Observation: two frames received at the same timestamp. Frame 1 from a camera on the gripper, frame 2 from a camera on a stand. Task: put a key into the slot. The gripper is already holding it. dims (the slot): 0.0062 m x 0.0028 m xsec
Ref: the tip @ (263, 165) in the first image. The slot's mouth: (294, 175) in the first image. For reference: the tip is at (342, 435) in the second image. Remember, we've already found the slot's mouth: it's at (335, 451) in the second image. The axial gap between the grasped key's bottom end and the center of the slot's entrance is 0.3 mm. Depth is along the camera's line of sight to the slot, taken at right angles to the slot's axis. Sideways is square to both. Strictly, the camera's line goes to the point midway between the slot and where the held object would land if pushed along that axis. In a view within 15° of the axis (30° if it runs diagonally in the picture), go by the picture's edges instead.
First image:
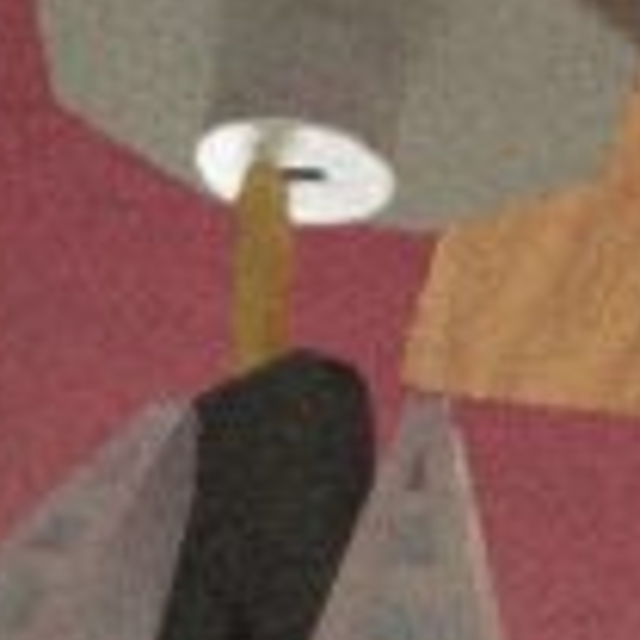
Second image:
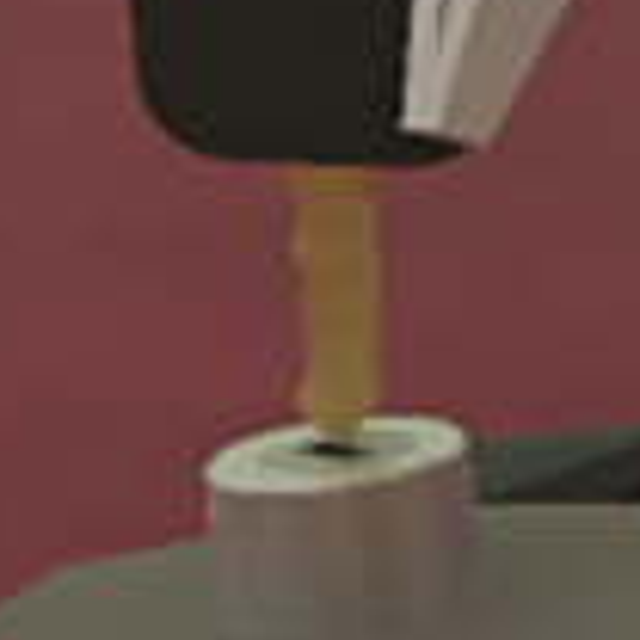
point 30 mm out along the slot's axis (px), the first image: (254, 487)
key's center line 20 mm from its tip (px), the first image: (257, 369)
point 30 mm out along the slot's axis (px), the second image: (281, 46)
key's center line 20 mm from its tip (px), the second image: (326, 172)
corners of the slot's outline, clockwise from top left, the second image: (292, 451), (321, 442), (377, 450), (348, 460)
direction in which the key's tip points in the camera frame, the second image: [0.03, 0.95, 0.31]
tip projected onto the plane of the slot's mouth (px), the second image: (342, 439)
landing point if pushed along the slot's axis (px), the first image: (263, 162)
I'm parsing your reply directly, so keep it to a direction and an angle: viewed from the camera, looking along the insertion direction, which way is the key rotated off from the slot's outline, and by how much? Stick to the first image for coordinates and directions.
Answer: counterclockwise 31°
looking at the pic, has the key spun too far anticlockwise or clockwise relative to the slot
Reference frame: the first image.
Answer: anticlockwise
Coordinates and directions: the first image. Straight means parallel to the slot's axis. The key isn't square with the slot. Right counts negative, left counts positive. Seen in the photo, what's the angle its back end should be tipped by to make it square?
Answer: 6°
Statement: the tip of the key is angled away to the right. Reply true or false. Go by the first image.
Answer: false
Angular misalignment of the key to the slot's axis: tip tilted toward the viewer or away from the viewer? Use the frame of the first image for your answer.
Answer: away
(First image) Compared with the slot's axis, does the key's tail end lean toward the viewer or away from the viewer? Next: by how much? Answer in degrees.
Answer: toward, 3 degrees
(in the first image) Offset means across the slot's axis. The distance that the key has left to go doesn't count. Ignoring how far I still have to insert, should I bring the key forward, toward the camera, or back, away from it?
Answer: I should bring it back.
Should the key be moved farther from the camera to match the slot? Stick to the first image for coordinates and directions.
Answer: Yes
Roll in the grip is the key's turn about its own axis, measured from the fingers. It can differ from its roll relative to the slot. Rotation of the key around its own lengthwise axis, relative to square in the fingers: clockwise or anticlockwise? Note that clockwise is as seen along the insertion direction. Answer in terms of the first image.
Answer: anticlockwise
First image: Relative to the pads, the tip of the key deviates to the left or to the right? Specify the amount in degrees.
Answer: left, 7 degrees
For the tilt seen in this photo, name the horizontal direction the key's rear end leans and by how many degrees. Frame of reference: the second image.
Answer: Right, 4°
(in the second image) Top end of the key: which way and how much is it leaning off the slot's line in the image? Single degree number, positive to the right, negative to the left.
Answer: 4°
